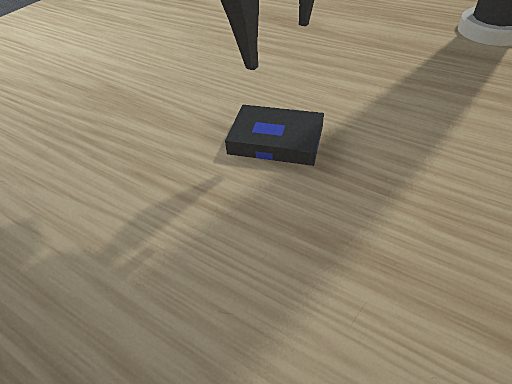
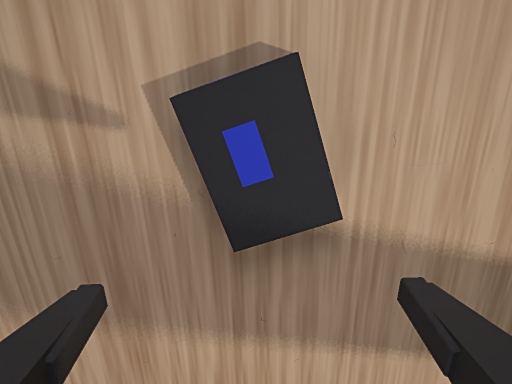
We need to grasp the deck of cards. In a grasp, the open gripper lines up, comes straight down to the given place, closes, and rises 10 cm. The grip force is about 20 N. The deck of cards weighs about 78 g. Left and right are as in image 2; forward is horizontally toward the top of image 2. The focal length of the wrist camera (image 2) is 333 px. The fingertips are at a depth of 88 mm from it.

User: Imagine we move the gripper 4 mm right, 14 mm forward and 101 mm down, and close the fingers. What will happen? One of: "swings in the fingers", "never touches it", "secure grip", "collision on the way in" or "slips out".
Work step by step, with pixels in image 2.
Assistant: Open fingertips: (186, 147) and (331, 145)
Their height above the table: 6 mm
Way in: clear.
The fingers overlap it by 12 mm from their tips.
Width at the pads: 67 mm
Once gripped, the pads press on it about 20° from head-on.
Weight: about 78 g
Center of mass: (261, 158), 6 mm horizontally from the middle of where it's gripped
The pads can hold that.
Answer: secure grip
